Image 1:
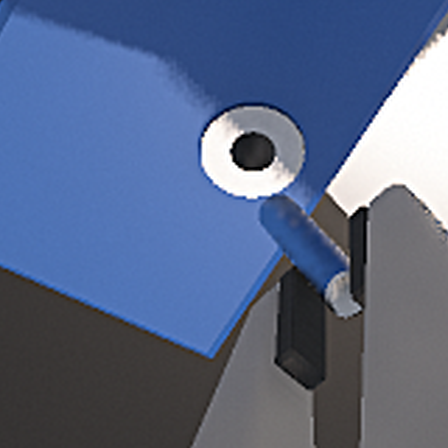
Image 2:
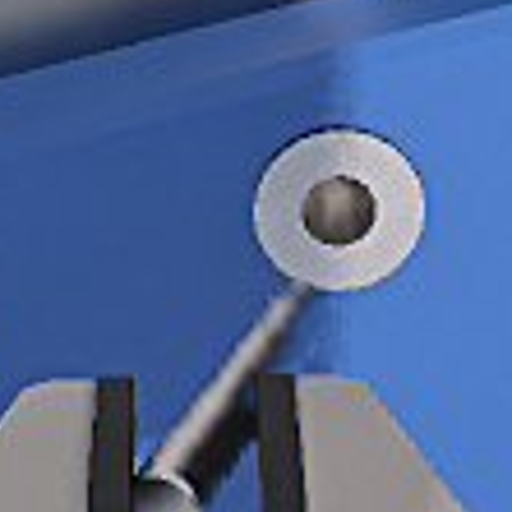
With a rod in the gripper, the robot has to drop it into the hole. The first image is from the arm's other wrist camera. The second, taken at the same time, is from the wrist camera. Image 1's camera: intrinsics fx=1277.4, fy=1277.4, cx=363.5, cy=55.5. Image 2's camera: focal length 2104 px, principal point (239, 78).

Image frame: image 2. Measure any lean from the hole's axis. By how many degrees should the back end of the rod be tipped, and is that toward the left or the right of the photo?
20°, toward the right.
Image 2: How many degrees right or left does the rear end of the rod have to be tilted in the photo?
20° right.
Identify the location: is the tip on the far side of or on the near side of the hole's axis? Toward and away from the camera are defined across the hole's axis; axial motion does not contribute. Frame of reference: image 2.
Near side
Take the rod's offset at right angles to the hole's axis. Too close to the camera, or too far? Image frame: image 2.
Too close.
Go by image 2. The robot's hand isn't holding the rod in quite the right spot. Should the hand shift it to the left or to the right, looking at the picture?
It should shift it to the right.
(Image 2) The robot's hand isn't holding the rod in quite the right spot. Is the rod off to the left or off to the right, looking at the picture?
It's off to the left.
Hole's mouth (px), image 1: (252, 152)
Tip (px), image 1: (277, 213)
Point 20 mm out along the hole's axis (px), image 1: (251, 232)
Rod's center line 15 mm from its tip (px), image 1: (311, 250)
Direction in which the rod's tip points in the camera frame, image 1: [-0.30, -0.16, 0.94]
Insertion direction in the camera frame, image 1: [-0.07, -0.41, 0.91]
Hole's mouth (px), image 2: (339, 211)
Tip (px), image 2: (302, 309)
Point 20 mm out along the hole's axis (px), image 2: (358, 313)
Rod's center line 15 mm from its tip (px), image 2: (236, 401)
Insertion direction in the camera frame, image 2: [-0.03, -0.31, 0.95]
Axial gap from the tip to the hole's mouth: 2.00 cm
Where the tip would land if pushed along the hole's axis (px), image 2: (289, 208)
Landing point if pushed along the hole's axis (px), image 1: (275, 134)
